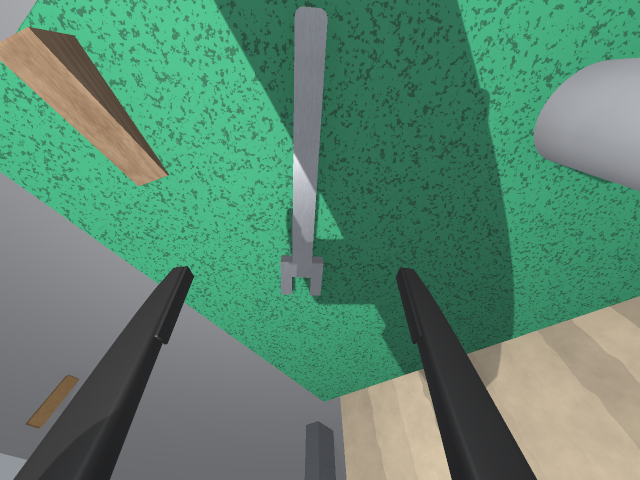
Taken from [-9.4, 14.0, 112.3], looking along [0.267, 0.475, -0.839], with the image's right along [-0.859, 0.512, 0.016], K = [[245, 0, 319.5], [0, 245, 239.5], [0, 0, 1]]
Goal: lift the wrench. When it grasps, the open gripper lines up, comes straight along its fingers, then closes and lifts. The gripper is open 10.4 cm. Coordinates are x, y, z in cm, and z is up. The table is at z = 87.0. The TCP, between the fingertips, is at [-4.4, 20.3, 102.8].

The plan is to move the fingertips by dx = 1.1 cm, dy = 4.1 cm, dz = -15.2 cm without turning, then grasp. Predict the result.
It's held firmly, and lifts cleanly.
